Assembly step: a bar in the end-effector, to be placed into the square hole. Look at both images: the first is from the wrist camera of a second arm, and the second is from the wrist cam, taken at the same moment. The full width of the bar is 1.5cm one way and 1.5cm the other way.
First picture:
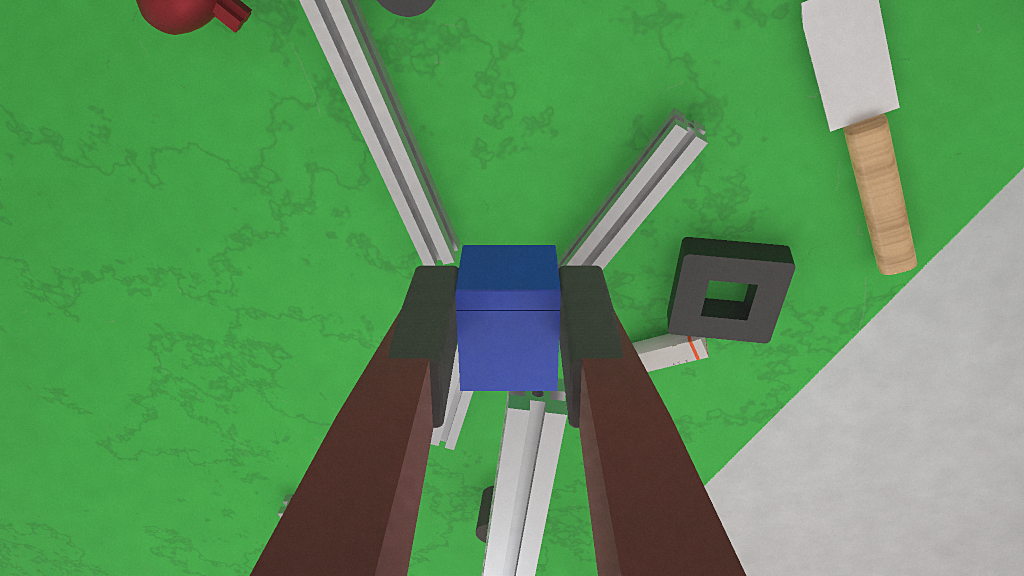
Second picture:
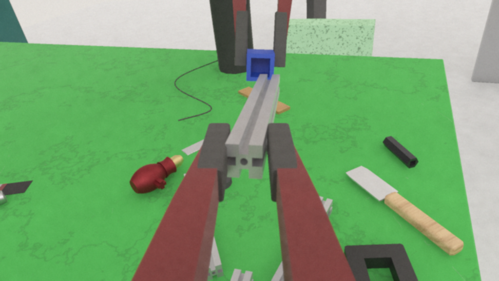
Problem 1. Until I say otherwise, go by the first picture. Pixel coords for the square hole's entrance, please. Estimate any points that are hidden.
(509,363)
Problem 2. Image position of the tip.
(537,393)
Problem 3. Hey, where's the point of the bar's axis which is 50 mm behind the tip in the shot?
(514,527)
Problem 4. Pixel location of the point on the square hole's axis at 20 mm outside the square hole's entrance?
(509,428)
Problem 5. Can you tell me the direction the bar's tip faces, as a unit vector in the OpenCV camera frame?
[0.12, -0.87, -0.48]
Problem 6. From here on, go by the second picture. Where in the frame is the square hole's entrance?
(260,67)
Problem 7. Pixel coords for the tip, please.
(269,84)
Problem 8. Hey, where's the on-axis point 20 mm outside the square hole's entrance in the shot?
(260,72)
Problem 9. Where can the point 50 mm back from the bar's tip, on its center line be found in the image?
(263,102)
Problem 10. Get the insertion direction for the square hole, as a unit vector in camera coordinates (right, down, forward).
[0.00, -0.38, 0.93]
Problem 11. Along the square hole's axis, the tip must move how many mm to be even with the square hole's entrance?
16.0 mm
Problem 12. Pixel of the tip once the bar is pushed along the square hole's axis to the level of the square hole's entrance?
(268,79)
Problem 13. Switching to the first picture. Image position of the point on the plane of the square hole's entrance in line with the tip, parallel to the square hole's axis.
(538,341)
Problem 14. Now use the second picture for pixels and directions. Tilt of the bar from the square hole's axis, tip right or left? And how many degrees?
Right, 7°
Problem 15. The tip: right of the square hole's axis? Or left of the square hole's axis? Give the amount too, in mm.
Right, 7.0 mm
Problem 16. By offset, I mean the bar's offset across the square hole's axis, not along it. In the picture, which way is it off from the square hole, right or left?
right
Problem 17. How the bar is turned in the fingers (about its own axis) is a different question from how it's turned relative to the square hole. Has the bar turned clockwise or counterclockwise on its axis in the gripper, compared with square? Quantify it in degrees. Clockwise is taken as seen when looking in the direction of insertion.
0°
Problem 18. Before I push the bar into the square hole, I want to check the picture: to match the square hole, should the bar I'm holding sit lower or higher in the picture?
higher
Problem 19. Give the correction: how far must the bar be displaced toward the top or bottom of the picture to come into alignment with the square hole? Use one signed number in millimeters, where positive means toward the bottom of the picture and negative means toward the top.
-9.4 mm
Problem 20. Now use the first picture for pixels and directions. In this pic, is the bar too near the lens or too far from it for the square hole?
Too far
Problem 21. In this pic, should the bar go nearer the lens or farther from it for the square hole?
Nearer
